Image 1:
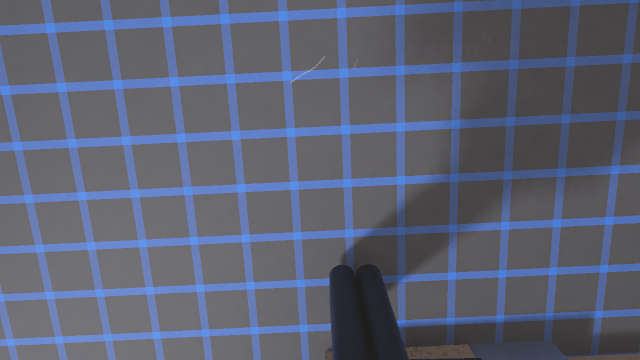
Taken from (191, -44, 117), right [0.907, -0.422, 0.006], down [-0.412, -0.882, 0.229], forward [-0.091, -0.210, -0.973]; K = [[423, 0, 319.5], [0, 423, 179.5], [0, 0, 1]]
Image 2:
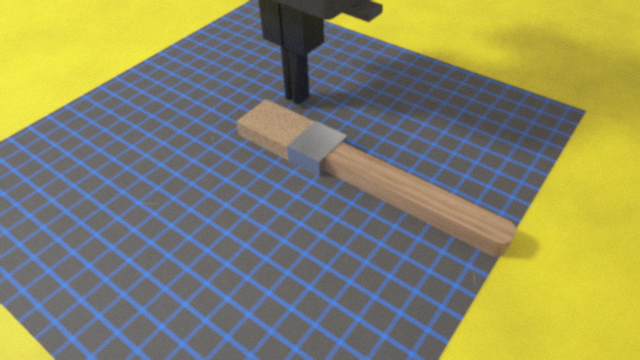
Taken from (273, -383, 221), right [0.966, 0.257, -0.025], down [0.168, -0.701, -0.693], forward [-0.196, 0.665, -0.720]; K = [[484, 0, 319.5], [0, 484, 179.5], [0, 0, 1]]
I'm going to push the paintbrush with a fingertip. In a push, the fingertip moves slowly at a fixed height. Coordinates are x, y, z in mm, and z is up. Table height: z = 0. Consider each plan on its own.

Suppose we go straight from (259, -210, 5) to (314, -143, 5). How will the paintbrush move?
It slides, and turns counterclockwise by about 35° (seen from above).

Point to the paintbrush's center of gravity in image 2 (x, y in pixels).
(348, 163)

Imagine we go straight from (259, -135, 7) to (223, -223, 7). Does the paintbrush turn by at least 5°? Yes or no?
Yes

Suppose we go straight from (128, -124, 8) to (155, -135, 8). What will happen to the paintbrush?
It slides along with almost no turn.
